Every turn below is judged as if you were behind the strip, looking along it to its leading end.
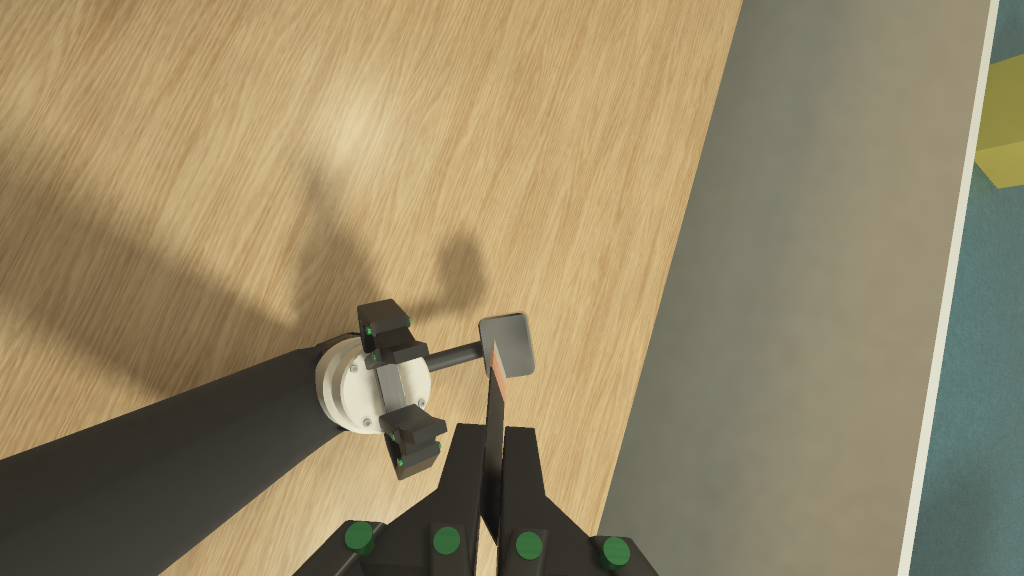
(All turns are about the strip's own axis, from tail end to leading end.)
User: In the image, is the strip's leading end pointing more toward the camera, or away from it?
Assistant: away
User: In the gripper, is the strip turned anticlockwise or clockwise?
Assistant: anticlockwise
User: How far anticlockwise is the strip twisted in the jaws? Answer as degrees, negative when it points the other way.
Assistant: 15
